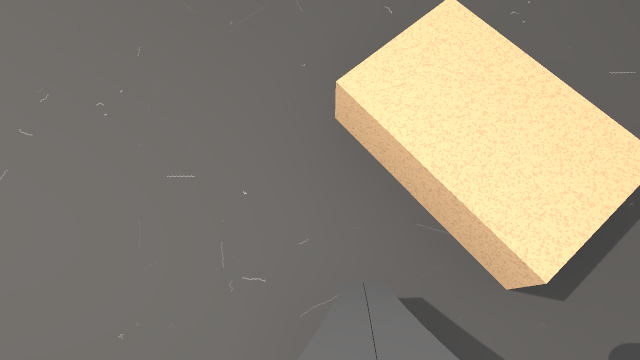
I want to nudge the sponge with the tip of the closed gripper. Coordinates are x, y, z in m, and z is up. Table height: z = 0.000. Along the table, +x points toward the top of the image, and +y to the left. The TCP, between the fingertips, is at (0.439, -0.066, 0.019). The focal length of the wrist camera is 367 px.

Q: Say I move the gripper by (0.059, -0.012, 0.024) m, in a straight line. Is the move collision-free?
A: Yes.

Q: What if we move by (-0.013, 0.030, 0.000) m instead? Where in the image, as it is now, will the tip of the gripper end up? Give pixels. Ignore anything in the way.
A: (262, 336)

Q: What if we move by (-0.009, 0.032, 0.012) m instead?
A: (250, 321)

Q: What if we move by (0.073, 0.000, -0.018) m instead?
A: (351, 112)

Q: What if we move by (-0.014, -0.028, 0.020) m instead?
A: (490, 345)

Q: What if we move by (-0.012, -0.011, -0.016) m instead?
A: (393, 329)
